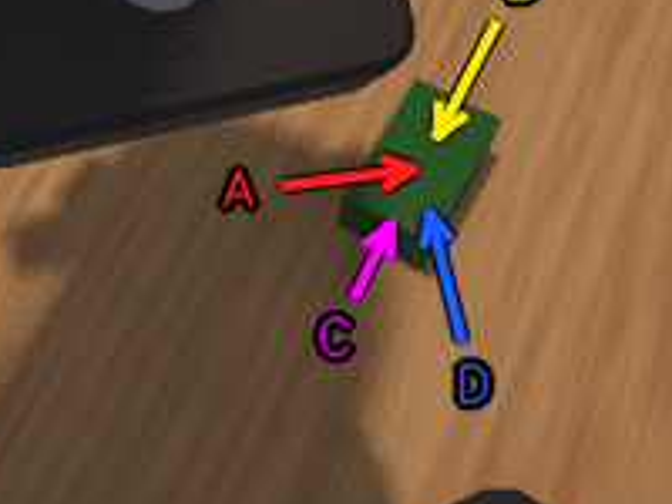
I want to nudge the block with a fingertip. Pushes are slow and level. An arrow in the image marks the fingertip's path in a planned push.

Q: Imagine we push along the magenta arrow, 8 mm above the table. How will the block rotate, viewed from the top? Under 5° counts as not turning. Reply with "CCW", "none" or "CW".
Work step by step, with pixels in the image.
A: The push goes from [354, 295] to [390, 225].
In the image, it goes mostly up.
The center of mass is at [419, 172].
The push's line passes through the center of mass.
Pushing up, through the center of mass, slides it with almost no turn.
Answer: none
